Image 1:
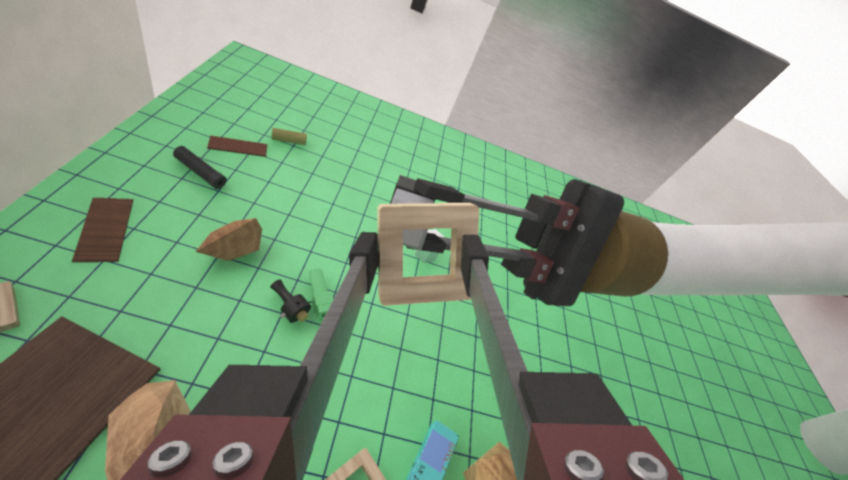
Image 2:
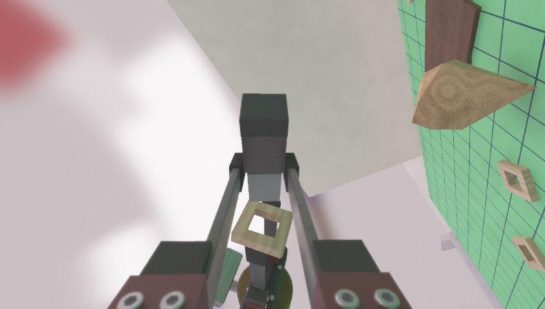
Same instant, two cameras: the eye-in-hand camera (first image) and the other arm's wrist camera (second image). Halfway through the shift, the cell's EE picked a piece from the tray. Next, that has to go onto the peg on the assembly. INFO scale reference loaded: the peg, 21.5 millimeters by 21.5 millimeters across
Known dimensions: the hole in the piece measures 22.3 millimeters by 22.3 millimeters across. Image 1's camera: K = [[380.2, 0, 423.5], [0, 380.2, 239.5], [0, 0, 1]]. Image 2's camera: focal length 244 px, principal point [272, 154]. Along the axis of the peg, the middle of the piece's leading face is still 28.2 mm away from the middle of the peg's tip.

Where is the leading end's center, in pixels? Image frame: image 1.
[425, 250]

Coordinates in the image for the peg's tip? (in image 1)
[406, 226]

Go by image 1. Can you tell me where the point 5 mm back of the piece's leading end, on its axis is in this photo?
[428, 253]

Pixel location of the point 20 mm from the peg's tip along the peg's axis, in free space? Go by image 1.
[404, 238]

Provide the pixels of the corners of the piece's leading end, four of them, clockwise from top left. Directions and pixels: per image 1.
[377, 203], [472, 202], [468, 292], [378, 299]

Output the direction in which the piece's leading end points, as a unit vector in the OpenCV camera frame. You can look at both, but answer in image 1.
[-0.22, -0.22, 0.95]

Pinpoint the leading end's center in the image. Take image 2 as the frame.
[264, 222]

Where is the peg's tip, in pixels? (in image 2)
[264, 190]

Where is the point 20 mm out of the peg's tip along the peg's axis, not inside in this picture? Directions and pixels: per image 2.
[264, 206]

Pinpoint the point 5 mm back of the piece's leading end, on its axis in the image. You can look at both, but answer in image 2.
[263, 226]

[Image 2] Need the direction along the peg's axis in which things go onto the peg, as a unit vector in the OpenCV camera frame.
[0.02, -0.71, -0.70]

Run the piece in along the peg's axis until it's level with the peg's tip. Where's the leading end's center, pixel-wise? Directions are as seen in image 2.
[264, 201]

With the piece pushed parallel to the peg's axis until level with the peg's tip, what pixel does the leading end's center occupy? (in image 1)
[425, 232]

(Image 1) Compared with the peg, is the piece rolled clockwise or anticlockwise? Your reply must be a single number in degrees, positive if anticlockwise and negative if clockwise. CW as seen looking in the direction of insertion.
17

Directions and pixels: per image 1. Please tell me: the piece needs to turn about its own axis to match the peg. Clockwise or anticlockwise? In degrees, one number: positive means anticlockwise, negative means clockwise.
-17

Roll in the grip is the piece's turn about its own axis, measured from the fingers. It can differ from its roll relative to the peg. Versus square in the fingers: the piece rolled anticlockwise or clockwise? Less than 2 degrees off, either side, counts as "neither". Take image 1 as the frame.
neither

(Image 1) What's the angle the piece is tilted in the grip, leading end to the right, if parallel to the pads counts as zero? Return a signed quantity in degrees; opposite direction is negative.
-13

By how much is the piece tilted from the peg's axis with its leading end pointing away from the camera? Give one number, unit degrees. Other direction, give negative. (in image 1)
6

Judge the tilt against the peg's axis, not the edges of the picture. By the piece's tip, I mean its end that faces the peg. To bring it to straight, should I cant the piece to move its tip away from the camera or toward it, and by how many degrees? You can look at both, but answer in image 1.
Tip toward the camera, 6°

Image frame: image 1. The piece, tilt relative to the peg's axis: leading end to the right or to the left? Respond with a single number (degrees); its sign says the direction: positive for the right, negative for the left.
-13

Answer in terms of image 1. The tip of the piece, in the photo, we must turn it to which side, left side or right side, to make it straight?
right

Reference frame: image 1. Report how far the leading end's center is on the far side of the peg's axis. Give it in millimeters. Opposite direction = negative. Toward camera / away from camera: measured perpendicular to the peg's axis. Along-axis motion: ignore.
2

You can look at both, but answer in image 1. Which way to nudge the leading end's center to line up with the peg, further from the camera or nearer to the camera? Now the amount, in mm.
nearer, 2 mm
